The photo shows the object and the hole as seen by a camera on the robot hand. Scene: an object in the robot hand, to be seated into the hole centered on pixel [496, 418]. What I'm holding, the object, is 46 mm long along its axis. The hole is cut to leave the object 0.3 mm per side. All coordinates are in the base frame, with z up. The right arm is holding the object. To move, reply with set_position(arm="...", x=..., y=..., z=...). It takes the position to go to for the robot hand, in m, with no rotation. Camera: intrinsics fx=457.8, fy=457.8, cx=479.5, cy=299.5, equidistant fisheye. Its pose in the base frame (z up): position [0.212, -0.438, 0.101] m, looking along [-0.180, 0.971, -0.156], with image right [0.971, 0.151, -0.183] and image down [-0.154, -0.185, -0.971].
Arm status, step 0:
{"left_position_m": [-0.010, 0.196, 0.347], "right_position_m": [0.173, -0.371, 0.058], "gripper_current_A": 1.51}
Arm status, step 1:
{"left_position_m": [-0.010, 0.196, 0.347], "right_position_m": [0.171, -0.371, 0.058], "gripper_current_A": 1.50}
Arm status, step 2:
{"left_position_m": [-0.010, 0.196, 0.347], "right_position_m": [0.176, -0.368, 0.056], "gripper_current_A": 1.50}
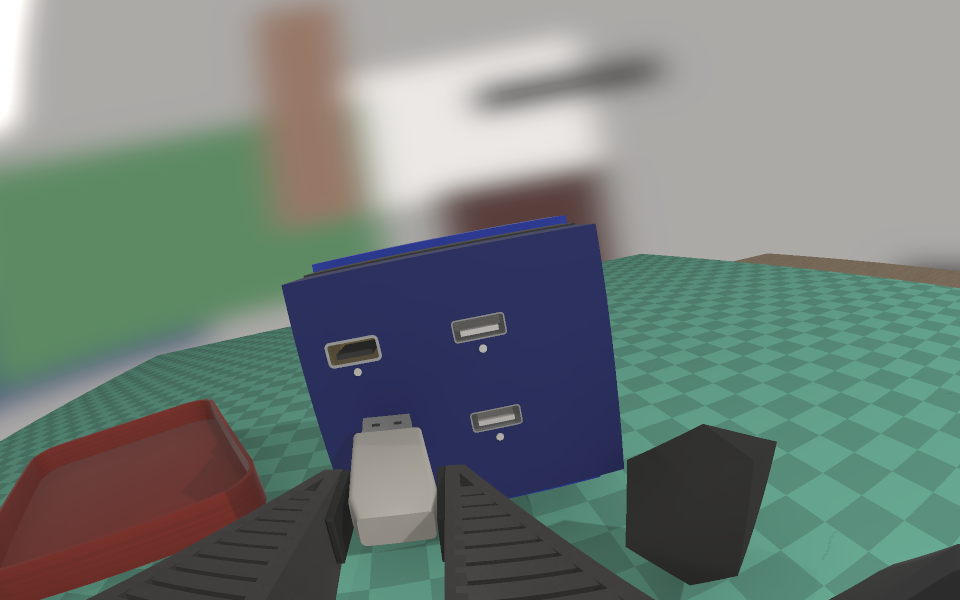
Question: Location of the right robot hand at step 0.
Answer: [0.173, -0.371, 0.058]

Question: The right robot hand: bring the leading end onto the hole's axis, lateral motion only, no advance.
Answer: set_position(arm="right", x=0.203, y=-0.362, z=0.051)

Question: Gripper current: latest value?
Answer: 1.50 A

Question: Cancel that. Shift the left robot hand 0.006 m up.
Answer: set_position(arm="left", x=-0.010, y=0.196, z=0.353)
